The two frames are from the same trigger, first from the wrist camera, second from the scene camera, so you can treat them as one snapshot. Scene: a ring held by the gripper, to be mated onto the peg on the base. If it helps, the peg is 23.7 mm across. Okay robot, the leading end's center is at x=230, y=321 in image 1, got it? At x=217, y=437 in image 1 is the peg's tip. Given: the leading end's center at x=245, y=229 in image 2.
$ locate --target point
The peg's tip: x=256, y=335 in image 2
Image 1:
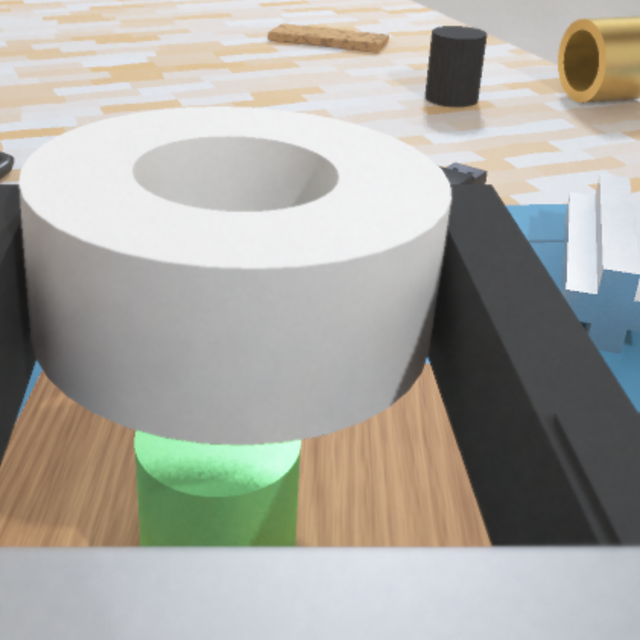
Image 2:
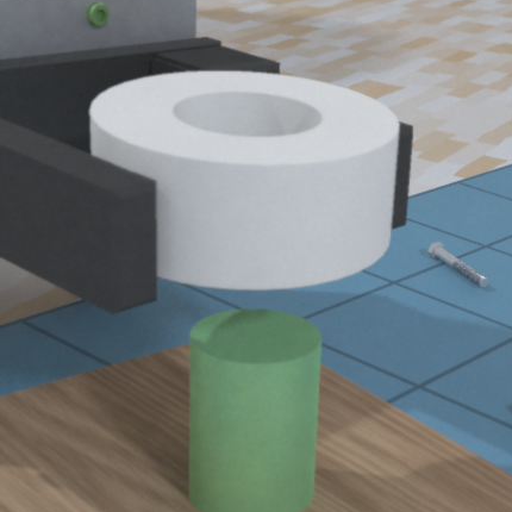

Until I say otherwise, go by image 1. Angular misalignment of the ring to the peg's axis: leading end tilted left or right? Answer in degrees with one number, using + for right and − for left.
-1
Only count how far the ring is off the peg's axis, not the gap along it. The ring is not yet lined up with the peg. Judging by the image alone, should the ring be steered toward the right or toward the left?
Toward the left
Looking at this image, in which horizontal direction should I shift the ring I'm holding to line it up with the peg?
To the left.
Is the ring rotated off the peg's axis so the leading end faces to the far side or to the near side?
Near side
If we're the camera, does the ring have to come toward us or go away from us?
away from us
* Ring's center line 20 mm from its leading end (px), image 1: x=235, y=178
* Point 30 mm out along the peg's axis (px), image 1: x=217, y=250
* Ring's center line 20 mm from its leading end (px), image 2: x=248, y=119
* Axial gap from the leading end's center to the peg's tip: 20.5 mm
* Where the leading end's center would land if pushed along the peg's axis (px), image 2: x=243, y=334
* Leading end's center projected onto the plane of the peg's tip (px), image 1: x=229, y=444
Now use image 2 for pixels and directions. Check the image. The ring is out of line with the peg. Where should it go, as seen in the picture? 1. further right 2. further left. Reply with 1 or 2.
1
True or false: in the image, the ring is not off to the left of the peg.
False
